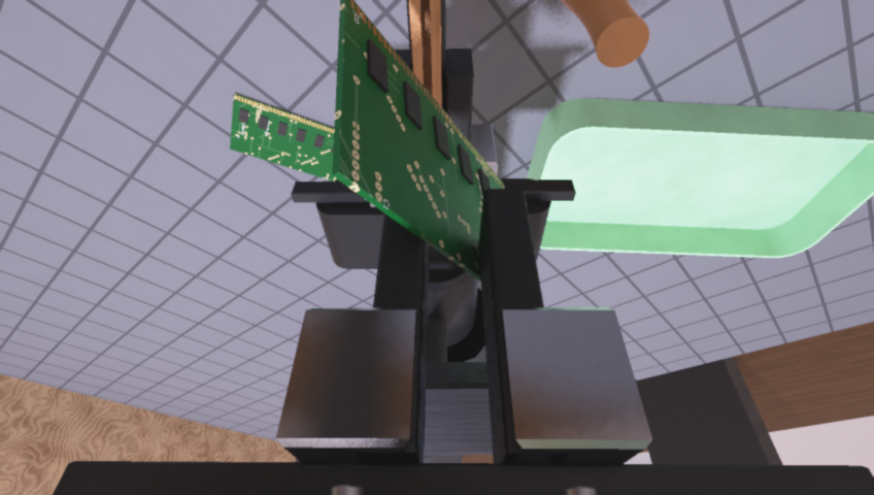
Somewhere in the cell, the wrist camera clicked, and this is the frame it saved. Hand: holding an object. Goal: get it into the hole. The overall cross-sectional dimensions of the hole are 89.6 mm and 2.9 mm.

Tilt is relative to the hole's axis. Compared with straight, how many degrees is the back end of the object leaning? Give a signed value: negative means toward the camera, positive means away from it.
+10°

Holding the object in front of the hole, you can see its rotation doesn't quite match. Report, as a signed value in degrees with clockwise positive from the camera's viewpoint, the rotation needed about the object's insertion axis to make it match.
+31 degrees

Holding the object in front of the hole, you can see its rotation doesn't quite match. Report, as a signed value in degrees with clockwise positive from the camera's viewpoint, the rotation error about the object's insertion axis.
-31 degrees

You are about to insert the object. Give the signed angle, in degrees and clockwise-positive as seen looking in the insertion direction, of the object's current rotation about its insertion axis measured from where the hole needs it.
-31°

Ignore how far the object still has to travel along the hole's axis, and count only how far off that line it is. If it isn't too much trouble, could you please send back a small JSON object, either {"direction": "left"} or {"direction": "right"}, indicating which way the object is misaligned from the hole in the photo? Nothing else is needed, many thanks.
{"direction": "right"}

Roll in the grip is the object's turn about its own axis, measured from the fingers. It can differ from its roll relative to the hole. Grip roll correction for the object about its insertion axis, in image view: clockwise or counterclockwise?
clockwise

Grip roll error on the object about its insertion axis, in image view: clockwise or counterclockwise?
counterclockwise

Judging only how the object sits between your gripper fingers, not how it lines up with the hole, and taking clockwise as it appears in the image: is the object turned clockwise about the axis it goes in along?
No

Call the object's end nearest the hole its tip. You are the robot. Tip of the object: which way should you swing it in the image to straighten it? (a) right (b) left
a

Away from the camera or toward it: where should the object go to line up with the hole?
Away from it

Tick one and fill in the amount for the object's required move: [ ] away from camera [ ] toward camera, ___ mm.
Away from camera, 7 mm

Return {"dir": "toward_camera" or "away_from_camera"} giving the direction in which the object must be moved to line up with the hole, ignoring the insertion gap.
{"dir": "away_from_camera"}
